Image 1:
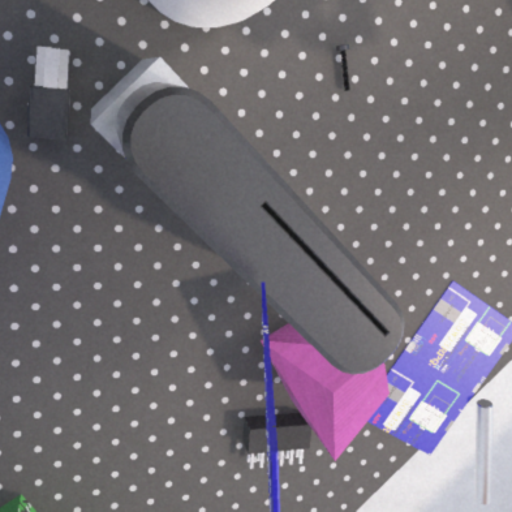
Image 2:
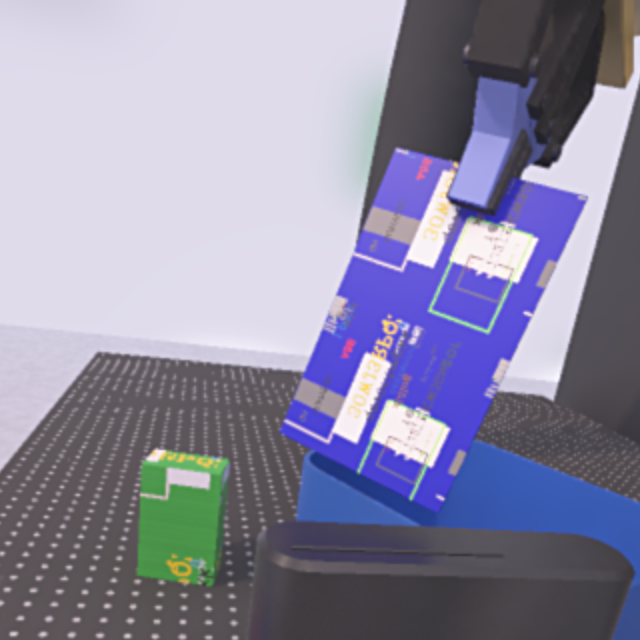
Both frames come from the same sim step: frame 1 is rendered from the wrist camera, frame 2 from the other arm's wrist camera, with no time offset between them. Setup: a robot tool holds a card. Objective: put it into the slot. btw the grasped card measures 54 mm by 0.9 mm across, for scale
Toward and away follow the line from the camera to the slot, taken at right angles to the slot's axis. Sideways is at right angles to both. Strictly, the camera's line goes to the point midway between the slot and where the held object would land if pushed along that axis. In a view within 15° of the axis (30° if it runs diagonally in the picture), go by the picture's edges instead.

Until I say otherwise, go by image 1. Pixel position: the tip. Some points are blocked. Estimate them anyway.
(266, 385)

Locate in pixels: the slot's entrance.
(328, 272)

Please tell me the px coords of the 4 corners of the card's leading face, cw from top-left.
(261, 287), (265, 287), (271, 480), (268, 480)

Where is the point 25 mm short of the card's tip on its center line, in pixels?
(268, 430)

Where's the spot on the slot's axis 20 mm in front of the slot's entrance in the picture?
(360, 300)

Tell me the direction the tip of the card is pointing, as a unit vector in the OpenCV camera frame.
[0.03, -0.07, 1.00]

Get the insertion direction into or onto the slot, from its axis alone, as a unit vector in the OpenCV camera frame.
[-0.24, -0.21, 0.95]

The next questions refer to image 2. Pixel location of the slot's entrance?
(401, 551)

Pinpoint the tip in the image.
(354, 470)

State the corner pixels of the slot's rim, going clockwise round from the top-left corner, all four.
(295, 546), (497, 554), (500, 556), (296, 549)

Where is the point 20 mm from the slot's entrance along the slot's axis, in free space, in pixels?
(416, 476)

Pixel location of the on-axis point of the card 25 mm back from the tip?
(390, 389)

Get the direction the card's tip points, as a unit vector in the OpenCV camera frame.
[-0.39, 0.90, 0.19]

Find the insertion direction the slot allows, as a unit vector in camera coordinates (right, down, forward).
[-0.13, 0.93, 0.35]

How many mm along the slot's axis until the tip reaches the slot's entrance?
8.8 mm

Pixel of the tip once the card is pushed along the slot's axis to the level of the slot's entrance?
(349, 499)

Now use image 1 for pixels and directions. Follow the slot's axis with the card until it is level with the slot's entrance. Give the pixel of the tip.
(257, 368)

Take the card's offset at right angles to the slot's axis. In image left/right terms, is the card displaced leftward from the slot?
Yes

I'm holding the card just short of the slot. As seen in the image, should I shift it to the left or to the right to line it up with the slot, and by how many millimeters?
To the right, 31.2 mm

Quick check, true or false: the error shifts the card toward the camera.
False

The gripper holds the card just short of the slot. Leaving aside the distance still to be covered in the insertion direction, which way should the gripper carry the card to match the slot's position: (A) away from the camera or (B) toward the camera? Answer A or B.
B

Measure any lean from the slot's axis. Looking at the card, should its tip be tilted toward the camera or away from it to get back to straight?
toward

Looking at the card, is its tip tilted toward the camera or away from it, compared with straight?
away

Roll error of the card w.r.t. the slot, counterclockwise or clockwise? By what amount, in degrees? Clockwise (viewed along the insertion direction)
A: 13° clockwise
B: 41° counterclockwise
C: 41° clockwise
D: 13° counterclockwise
C

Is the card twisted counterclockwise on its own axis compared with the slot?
No

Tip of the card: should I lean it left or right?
Left.

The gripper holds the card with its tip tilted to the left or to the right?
The tip is tilted to the right.

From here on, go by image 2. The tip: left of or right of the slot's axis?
Left

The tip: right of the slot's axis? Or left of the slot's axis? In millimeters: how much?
15.9 mm left
